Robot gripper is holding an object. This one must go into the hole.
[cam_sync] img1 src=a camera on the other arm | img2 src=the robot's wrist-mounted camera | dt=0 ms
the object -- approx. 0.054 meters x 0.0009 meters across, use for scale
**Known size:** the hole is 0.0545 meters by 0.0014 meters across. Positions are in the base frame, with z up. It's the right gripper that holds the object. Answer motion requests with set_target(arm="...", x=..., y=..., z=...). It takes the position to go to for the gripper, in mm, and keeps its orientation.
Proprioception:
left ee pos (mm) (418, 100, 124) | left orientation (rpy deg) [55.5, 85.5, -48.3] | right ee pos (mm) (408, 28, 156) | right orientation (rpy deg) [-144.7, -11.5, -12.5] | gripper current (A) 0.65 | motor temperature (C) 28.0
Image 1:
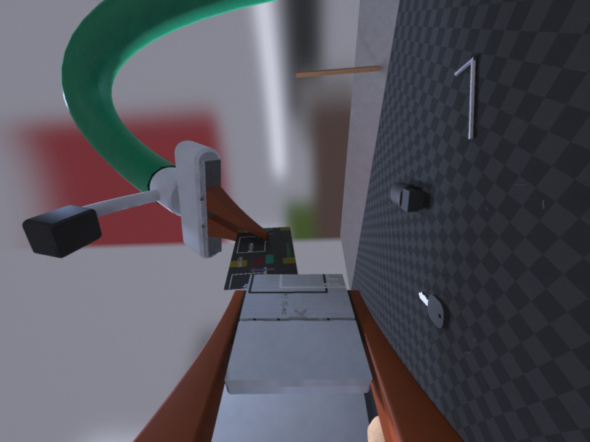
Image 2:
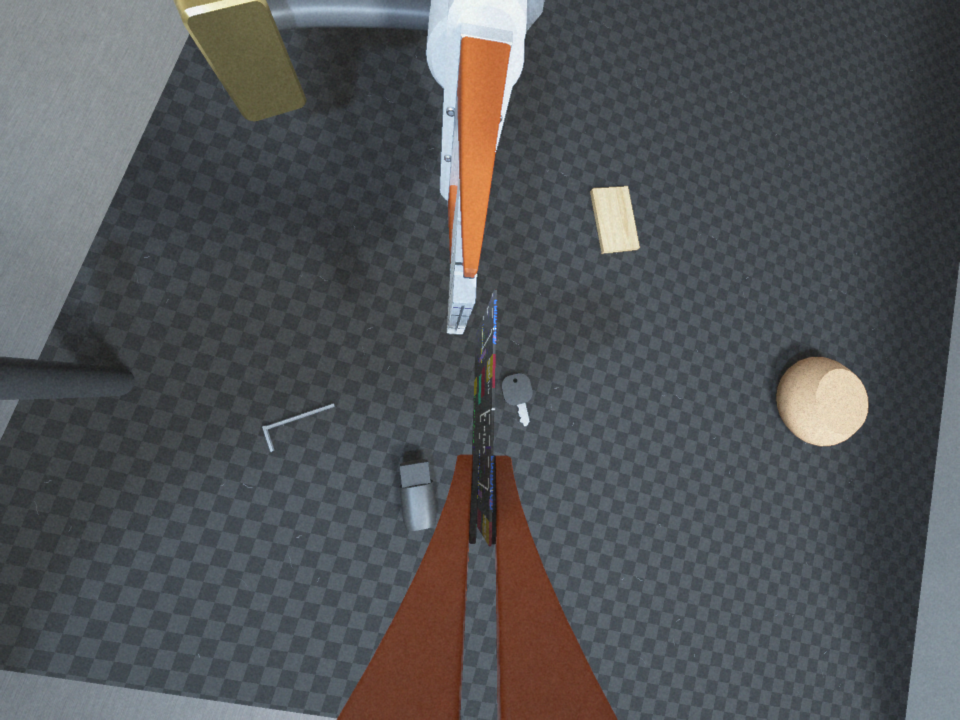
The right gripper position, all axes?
(408, 28, 156)
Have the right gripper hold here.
set_target(arm="right", x=408, y=28, z=156)
